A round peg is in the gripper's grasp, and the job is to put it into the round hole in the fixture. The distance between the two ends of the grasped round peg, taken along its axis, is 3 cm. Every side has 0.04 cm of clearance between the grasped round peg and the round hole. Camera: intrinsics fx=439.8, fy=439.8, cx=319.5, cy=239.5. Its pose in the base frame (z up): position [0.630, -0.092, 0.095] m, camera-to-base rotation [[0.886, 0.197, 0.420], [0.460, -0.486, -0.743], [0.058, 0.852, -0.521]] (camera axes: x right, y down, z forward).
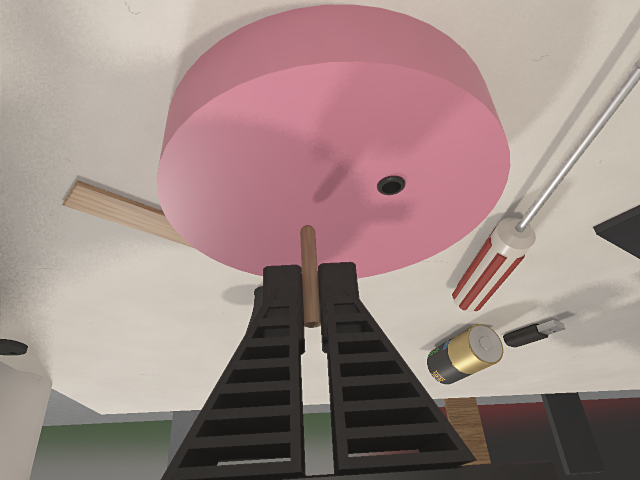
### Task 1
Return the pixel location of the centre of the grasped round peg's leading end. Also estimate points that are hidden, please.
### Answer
(307, 226)

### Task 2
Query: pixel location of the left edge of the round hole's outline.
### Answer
(381, 188)

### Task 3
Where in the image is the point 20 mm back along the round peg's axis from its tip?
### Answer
(310, 288)

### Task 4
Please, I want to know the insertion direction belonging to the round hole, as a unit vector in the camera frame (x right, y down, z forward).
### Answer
[-0.06, -0.85, 0.52]

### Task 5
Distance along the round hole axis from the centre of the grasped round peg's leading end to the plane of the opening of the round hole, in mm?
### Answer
3 mm

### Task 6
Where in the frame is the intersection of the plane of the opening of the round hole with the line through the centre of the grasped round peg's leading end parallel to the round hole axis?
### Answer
(306, 217)

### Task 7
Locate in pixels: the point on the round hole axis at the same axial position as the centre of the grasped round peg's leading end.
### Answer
(393, 197)

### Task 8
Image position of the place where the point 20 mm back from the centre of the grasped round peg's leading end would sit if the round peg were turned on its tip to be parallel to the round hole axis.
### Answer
(310, 288)

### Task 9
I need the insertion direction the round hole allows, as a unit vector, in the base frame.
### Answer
[0.00, 0.00, -1.00]

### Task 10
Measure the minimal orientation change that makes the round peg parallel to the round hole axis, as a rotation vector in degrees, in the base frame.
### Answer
[0, 0, 0]

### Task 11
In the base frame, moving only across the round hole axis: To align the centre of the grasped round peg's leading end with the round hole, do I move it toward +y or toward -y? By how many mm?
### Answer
22 mm +y

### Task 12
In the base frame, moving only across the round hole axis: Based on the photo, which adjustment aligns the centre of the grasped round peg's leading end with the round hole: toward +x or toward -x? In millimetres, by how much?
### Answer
15 mm +x

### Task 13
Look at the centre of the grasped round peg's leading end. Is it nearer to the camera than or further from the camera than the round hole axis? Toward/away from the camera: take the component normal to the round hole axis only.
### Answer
further

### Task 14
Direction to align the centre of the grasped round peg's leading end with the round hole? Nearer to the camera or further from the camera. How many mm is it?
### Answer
9 mm nearer

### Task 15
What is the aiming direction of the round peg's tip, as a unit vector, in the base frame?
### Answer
[0.00, 0.00, -1.00]
